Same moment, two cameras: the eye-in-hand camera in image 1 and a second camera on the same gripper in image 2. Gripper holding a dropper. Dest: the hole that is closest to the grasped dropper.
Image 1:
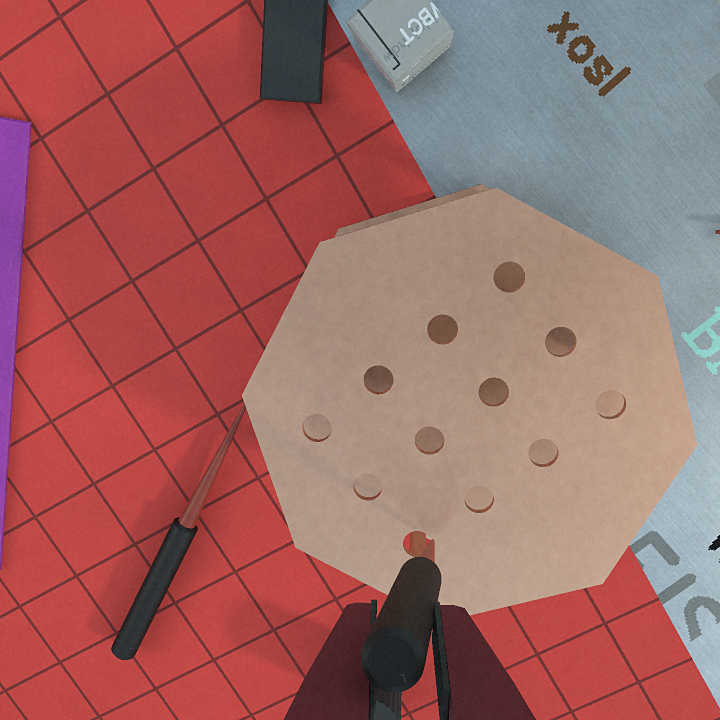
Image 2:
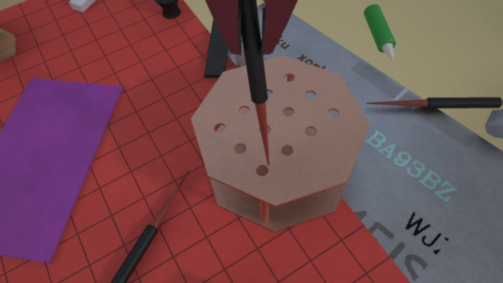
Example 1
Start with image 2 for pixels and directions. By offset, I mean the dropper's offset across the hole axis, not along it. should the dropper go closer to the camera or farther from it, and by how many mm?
closer to the camera, 2.3 mm
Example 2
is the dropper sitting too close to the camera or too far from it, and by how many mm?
too far from the camera, 2.3 mm
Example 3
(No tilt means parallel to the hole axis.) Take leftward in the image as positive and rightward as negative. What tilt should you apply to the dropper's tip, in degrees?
4°
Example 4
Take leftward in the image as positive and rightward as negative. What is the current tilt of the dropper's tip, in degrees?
-4°
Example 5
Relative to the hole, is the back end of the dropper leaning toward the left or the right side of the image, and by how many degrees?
Toward the left side, 4 degrees
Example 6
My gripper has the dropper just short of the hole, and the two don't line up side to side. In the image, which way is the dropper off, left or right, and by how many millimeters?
Right, 3.9 mm
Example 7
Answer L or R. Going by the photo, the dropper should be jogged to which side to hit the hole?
L
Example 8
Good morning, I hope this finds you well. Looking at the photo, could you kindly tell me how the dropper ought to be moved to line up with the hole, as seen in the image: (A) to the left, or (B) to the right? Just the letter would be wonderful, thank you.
A
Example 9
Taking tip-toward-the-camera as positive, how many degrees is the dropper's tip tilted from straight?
17 degrees
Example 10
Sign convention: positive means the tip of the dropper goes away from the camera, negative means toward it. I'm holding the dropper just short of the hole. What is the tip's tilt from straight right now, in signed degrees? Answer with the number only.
-17
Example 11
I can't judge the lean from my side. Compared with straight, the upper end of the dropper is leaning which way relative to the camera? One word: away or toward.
away
